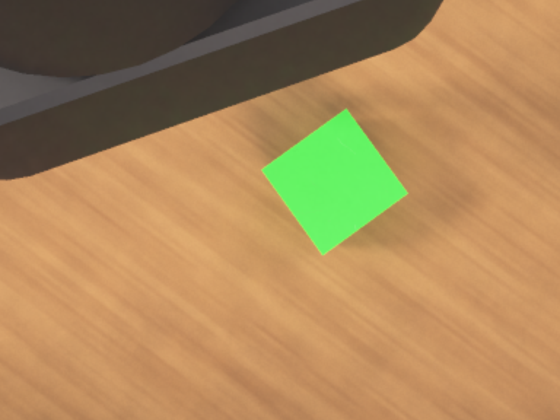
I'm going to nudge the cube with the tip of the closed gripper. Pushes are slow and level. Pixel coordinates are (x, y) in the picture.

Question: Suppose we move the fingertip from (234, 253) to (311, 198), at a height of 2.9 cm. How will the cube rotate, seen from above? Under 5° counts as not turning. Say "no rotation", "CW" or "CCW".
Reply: no rotation
